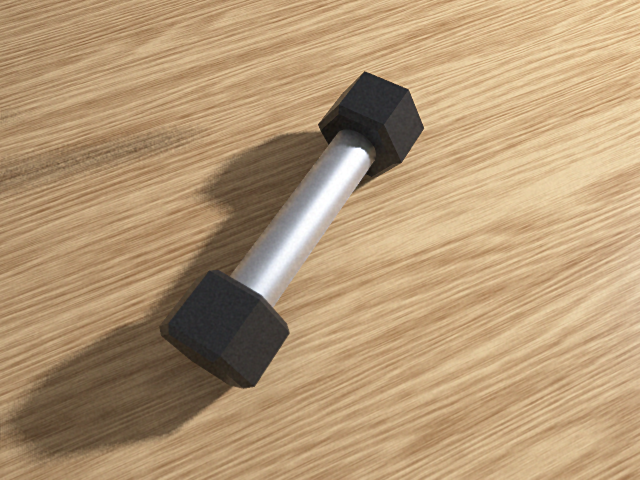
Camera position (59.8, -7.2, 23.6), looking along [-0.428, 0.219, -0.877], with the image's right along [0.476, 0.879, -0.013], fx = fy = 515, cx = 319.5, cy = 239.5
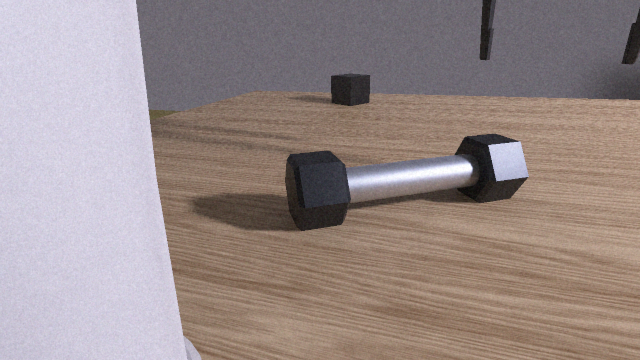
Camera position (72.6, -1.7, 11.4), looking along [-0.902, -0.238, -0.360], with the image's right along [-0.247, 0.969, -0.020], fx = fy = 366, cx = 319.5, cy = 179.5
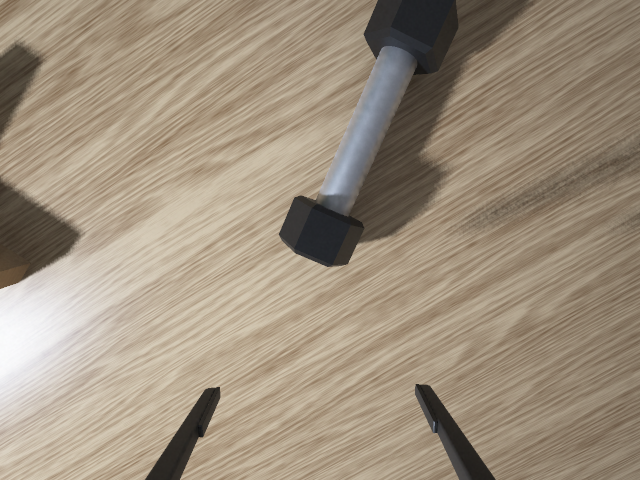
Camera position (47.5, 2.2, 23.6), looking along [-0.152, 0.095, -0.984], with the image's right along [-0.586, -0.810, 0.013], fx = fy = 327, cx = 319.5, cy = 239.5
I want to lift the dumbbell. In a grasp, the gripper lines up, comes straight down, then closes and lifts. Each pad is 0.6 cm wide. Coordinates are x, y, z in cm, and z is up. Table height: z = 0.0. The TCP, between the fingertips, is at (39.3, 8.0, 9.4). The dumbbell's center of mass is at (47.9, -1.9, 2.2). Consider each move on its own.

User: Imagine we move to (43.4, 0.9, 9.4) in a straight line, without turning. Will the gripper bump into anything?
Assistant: No

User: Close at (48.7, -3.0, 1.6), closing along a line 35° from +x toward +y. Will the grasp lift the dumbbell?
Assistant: Yes

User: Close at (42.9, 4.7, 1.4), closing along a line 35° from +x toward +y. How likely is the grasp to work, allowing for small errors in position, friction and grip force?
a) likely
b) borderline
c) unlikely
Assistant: c

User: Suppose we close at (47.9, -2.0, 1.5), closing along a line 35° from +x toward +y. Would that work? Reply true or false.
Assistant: true

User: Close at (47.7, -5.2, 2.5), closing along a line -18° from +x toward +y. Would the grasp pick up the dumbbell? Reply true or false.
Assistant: false

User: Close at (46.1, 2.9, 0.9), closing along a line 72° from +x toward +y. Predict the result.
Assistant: It swings in the fingers, since they grip too far from its center of mass.

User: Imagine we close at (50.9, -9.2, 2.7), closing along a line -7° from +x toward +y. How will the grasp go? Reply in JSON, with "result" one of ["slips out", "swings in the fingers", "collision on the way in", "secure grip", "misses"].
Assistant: {"result": "slips out"}

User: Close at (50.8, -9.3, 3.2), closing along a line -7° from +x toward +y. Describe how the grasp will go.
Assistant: It slips out as the fingers close.

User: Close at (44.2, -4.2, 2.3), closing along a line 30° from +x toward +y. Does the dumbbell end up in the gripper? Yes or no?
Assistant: No

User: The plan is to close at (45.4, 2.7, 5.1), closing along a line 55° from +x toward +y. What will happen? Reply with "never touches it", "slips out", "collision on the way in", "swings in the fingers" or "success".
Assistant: never touches it

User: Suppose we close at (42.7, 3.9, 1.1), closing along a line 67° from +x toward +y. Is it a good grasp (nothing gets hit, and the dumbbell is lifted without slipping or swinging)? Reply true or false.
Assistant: false
